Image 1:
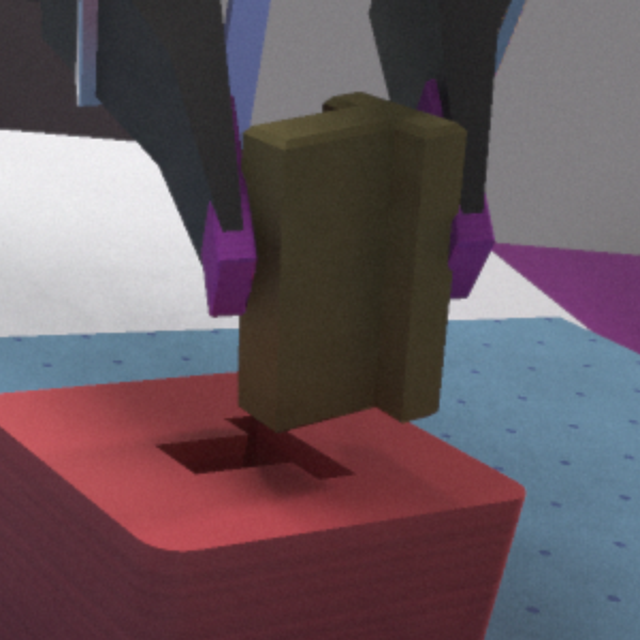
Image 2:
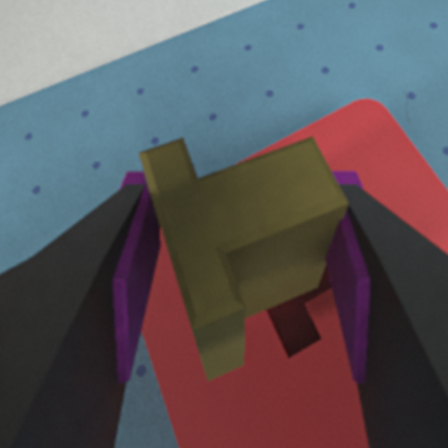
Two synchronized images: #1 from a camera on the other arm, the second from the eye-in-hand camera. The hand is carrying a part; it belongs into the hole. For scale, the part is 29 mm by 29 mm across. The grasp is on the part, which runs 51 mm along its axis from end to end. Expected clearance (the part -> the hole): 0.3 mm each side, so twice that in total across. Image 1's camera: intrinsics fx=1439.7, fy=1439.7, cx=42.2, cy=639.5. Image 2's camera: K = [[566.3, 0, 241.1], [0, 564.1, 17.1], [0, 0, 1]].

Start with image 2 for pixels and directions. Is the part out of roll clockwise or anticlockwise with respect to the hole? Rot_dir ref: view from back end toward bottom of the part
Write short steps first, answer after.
Across its bottom, its midline runs from (191, 308) to (299, 263)
Matched to the hole, that would run from (193, 312) to (298, 259)
So it's rolled about 4° clockwise
Answer: Clockwise
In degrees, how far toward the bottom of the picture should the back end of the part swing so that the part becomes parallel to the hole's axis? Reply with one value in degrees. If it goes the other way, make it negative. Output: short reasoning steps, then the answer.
Bottom at (247, 285)
50 mm back along its center line: (249, 199)
If it were straight, that would be at (198, 219)
The difference has a component of 19.6 px toward the top of the picture
At about 6.31 px/mm, that's 19.6 / 6.31 = 3.1 mm
Its back end leans asin(3.1 / 50) = 4° that way, so its bottom points toward the bottom of the picture
Answer: 4
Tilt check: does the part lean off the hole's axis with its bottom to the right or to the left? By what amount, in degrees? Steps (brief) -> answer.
Bottom at (247, 285)
50 mm back along its center line: (249, 199)
If it were straight, that would be at (198, 219)
The difference has a component of 49.7 px to the right
At about 6.19 px/mm, that's 49.7 / 6.19 = 8.0 mm
Its back end leans asin(8.0 / 50) = 9° that way, so its bottom points to the left
Answer: Left, 9°
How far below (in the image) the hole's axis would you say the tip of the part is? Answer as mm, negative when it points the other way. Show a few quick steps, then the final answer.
Bottom at (247, 285), hole at (312, 263)
Gap along the axis ≈ 7.6 mm
Pushed straight in, it lands at (251, 291)
Its miss has a component of 26.4 px toward the bottom of the picture
Scale that way ≈ 4.48 px/mm
Offset = 26.4 / 4.48 = 5.9 mm
Answer: 5.9
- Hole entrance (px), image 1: (242, 451)
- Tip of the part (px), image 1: (323, 406)
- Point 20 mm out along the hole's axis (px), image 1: (261, 345)
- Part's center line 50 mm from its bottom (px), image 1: (338, 126)
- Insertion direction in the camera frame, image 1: [-0.10, 0.86, 0.49]
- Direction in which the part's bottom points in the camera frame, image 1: [0.06, 0.83, 0.55]
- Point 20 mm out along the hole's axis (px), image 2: (307, 241)
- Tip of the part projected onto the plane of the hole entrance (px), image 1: (315, 445)
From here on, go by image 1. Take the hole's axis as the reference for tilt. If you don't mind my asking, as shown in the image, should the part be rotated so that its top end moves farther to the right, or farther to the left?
Its top end should move 8° farther to the right.
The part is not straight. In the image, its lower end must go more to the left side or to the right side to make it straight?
left
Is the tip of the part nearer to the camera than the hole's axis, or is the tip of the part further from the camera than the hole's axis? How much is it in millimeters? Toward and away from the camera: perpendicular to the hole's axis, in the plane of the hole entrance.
Further, 9.5 mm
